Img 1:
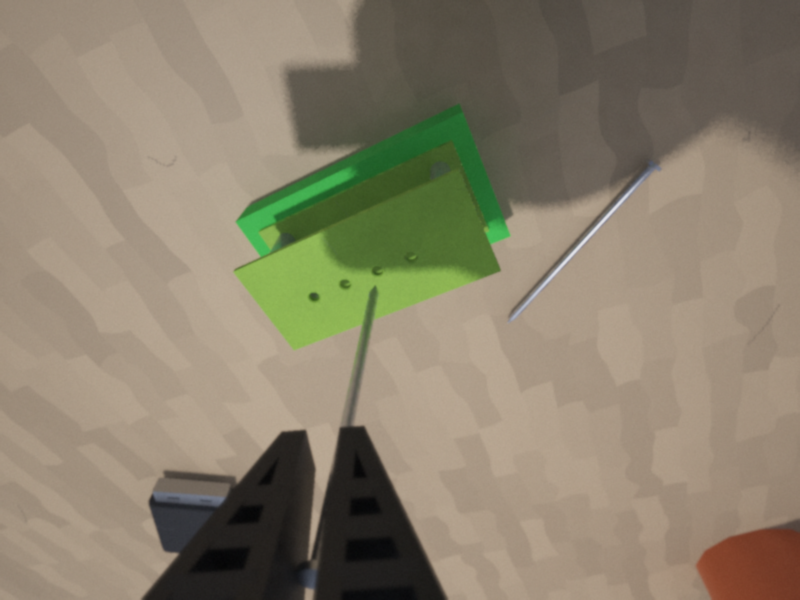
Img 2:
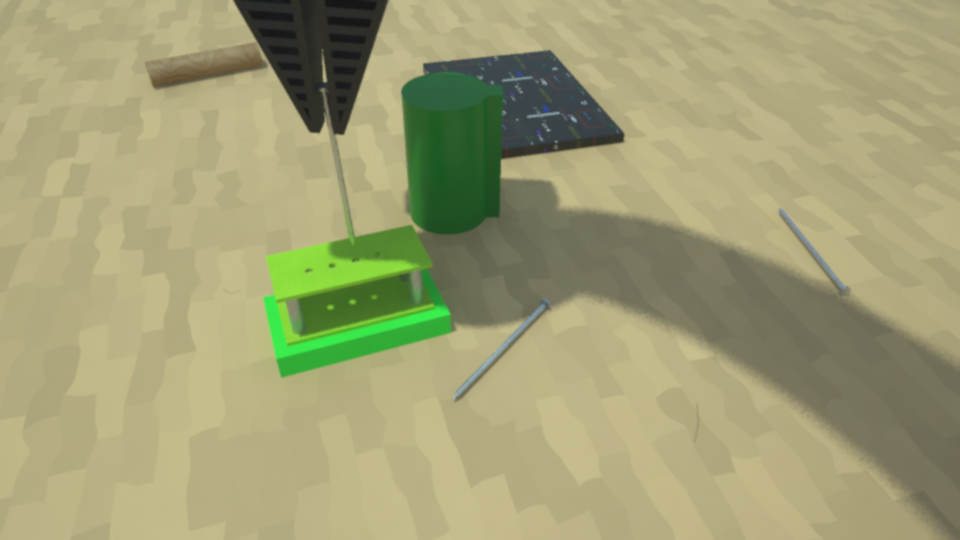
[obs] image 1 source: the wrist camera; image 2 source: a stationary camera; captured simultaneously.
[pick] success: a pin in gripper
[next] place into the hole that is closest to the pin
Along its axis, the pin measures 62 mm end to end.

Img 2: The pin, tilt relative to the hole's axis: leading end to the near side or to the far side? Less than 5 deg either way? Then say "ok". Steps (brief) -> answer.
Leading end at x=353, y=246
50 mm back along its center line: x=329, y=121
If it were straight, that would be at x=335, y=121
The difference has a component of 0.7 px to the far side
At about 1.47 px/mm, that's 0.7 / 1.47 = 0.5 mm
Its tail end leans asin(0.5 / 50) = 1° that way, so its leading end points to the near side
Answer: ok

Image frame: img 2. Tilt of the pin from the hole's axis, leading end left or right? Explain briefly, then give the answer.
Leading end at x=353, y=246
50 mm back along its center line: x=329, y=121
If it were straight, that would be at x=335, y=121
The difference has a component of 5.8 px left
At about 3.2 px/mm, that's 5.8 / 3.2 = 1.8 mm
Its tail end leans asin(1.8 / 50) = 2° that way, so its leading end points right
Answer: Right

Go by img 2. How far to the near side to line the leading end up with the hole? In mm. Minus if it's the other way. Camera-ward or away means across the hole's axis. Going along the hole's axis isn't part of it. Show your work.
Img 2: leading end at x=353, y=246, hole at x=355, y=259
Img 1: leading end at x=375, y=285, hole at x=377, y=271
Let g be the gap along the axis, d the offset away from img 2's camera, and s the offset to the right in img 2
s ≈ 0.0 mm
In img 2 it looks 5.0 mm out along the axis: 0.79 g + 0.62 d = 5.0
In img 1 it looks 3.2 mm out along the axis: 0.51 g - 0.78 d - 0.37 s = 3.2
Solving: g = 6.3 mm, d = 0.0 mm
Answer: 0.0
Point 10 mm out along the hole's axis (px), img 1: x=374, y=294
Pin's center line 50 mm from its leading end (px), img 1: x=335, y=483
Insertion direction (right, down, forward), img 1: [0.02, -0.56, 0.83]
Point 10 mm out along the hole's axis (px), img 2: x=352, y=238
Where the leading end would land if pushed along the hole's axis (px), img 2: x=355, y=259
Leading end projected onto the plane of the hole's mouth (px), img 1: x=377, y=271
